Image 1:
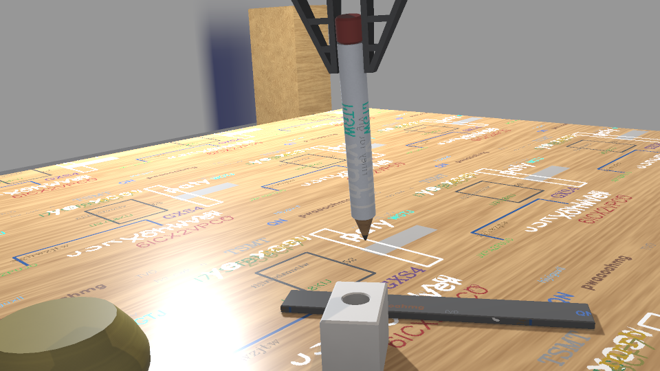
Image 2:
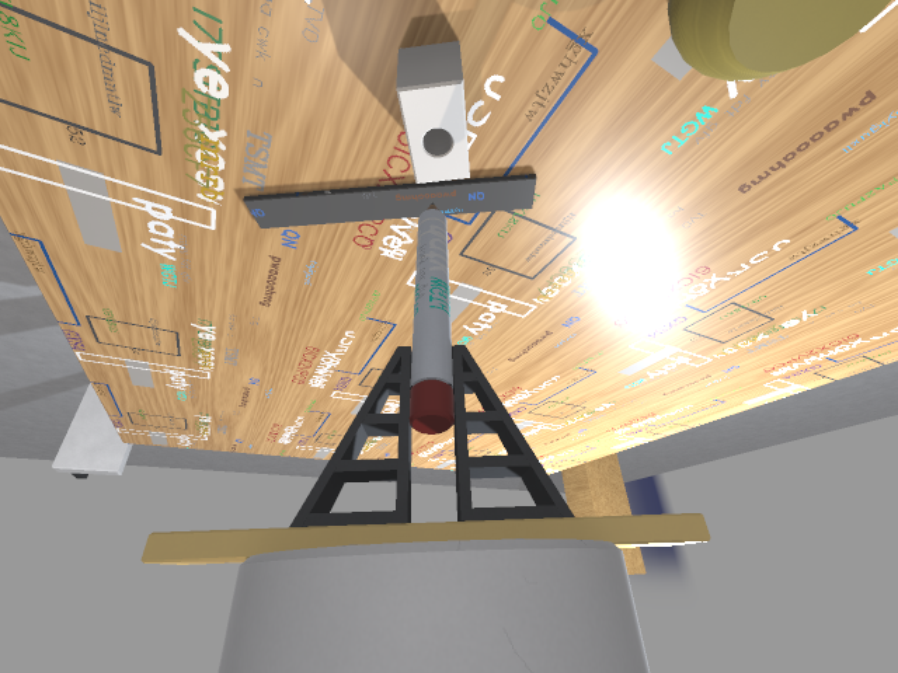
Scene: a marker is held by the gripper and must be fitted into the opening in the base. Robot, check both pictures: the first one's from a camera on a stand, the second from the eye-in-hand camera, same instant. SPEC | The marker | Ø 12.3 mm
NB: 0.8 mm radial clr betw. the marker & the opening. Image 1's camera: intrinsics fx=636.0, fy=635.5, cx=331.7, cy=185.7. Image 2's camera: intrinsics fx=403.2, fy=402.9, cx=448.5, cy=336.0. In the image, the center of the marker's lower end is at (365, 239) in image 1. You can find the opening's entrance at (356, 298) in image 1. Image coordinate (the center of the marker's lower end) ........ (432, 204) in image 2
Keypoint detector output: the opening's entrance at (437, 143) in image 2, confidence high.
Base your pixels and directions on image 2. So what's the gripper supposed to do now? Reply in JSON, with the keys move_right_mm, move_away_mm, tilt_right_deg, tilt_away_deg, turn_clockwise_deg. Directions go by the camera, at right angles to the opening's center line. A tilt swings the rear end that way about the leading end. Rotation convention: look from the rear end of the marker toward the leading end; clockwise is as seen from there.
{"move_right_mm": 3.0, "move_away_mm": -11.7, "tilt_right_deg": 1, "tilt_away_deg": 11, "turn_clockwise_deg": 0}

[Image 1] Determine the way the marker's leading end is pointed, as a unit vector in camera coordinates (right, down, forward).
[0.09, 0.90, 0.43]

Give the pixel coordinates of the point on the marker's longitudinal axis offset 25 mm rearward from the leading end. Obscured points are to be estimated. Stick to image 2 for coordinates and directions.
(432, 235)

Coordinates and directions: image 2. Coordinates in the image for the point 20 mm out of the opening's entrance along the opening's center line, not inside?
(438, 170)

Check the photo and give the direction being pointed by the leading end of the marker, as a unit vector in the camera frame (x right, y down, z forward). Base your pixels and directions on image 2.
[-0.02, -0.74, 0.67]

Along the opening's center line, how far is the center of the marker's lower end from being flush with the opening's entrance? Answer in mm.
27 mm

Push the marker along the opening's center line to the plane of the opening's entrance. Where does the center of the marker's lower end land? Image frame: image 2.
(431, 165)

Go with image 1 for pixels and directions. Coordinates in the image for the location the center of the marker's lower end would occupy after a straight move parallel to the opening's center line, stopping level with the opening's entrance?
(367, 289)
